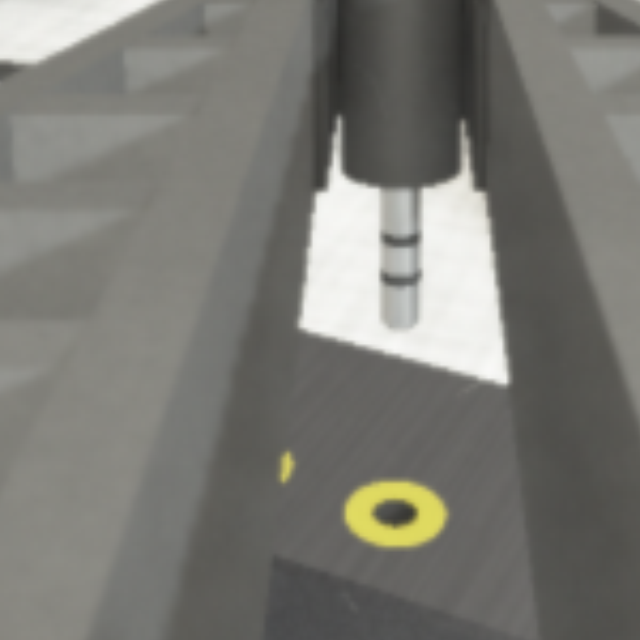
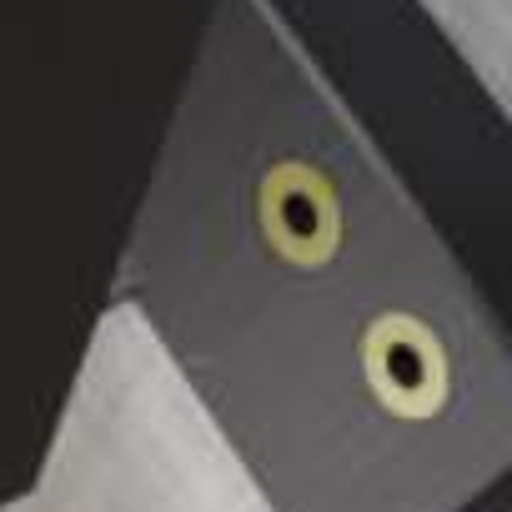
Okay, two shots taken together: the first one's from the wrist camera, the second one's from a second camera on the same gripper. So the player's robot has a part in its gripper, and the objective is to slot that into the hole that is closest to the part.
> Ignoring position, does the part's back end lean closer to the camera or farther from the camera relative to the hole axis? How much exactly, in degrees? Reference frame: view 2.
Can't tell exactly from this view: somewhere between 15° closer and 15° farther. I'd look again from closer, or from another side.
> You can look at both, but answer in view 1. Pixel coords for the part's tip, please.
[400, 324]
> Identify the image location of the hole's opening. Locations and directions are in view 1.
[395, 513]
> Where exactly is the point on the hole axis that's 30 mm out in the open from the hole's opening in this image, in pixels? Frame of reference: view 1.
[404, 206]
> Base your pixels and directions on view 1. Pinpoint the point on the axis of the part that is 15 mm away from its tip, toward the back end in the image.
[400, 156]
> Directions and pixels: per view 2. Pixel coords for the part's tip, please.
[133, 274]
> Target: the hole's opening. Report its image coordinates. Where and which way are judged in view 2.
[300, 214]
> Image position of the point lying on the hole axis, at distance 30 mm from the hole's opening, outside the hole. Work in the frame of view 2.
[21, 311]
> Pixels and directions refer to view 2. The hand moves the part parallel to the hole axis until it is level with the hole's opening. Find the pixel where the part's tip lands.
[300, 215]
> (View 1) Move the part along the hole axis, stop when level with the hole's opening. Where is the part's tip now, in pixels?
[395, 512]
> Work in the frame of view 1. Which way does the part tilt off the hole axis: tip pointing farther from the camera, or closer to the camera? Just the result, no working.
closer
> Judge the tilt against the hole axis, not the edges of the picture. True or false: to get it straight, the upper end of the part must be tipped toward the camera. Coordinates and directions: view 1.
True
